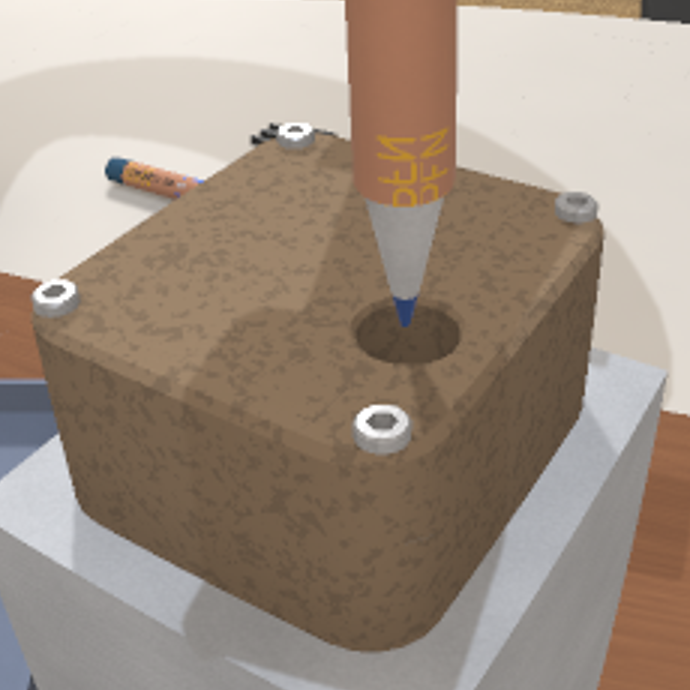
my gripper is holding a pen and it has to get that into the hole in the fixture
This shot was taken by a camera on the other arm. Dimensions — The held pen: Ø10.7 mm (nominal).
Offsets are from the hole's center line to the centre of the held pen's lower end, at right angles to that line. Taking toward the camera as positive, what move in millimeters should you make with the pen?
-2 mm
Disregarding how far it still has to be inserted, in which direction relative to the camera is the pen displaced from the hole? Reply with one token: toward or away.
toward
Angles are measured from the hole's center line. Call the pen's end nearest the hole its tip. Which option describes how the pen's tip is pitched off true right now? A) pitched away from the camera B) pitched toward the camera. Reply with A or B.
A
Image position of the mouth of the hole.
(408, 328)
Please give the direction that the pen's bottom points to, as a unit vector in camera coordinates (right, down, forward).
[0.05, 0.79, 0.61]
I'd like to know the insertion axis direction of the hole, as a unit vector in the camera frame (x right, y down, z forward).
[0.04, 0.85, 0.53]
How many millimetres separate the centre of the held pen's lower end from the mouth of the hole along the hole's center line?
2 mm
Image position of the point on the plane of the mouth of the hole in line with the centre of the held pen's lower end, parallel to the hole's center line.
(405, 337)
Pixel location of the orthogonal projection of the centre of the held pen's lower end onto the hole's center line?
(408, 315)
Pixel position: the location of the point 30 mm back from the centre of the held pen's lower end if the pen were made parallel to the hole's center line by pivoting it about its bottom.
(404, 84)
